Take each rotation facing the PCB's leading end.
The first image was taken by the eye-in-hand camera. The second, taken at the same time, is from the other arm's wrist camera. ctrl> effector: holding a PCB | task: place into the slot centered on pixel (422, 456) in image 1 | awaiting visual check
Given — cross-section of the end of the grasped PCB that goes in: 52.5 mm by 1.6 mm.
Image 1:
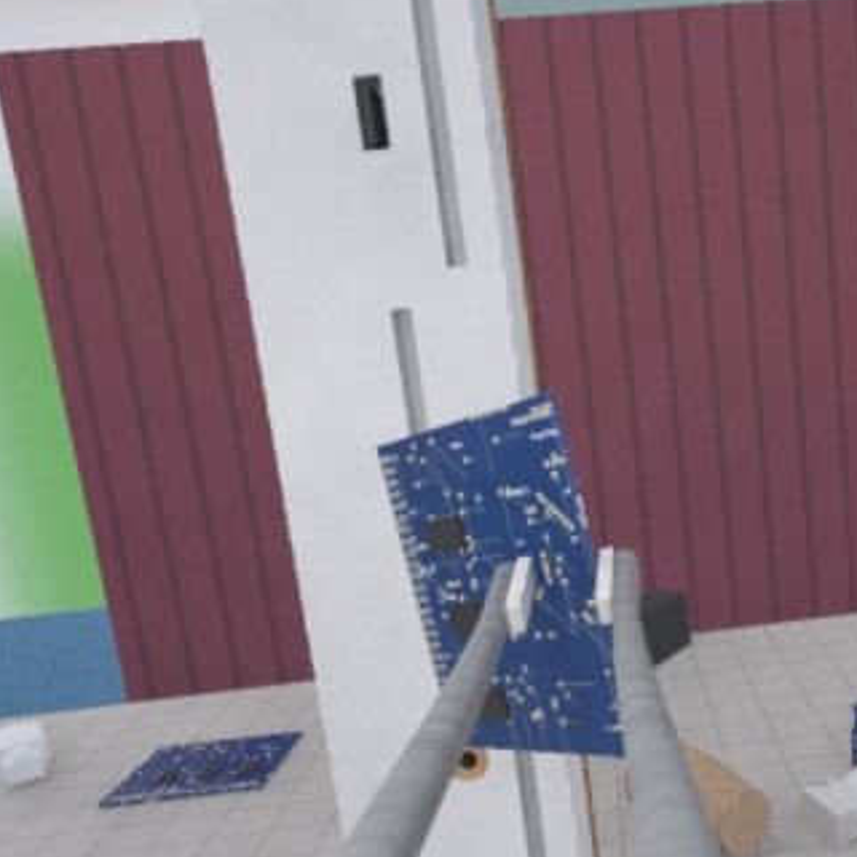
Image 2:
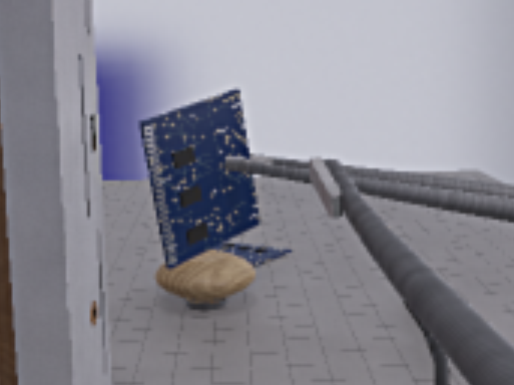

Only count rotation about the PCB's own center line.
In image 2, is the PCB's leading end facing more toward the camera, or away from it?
Toward

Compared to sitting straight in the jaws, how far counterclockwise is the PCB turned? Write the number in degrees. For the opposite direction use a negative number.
-10
